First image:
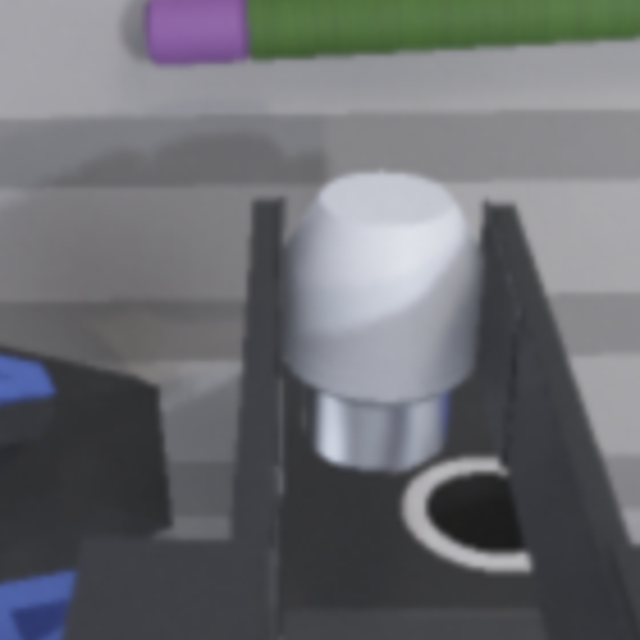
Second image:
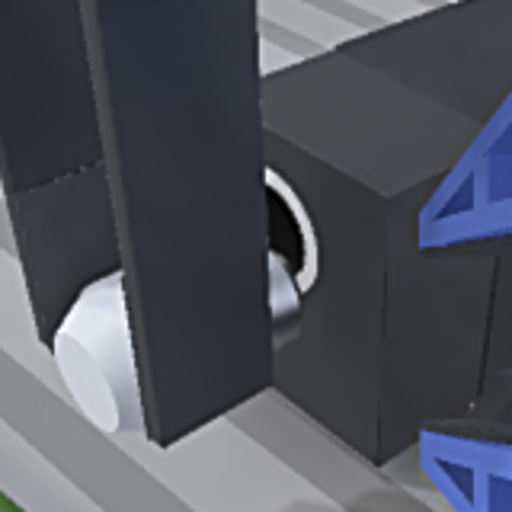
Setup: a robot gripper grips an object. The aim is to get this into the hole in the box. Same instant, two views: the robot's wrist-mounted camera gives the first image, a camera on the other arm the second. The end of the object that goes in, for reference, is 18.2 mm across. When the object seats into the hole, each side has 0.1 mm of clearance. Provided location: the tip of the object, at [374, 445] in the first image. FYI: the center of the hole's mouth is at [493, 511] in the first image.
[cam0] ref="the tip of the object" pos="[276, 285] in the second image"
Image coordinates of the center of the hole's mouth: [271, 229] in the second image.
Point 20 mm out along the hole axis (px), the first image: [506, 382]
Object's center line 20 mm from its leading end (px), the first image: [381, 305]
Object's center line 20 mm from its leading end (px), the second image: [170, 339]
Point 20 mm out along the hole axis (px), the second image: [176, 275]
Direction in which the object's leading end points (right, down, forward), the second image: [0.70, -0.45, 0.56]
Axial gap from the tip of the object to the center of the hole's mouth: 12.7 mm
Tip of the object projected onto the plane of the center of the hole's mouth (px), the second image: [336, 254]
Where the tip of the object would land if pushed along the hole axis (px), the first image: [369, 526]
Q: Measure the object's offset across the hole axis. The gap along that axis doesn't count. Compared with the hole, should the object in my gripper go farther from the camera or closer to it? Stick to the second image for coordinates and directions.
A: It should go farther from the camera.
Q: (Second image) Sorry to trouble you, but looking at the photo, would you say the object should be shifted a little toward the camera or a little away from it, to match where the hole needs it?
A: away
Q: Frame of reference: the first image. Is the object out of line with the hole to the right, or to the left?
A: left
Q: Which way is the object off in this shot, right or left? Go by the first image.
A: It's off to the left.
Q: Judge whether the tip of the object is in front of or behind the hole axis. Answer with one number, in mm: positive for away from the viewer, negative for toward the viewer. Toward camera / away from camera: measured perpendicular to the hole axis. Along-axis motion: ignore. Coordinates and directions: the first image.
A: -5.8
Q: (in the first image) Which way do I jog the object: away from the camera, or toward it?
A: away
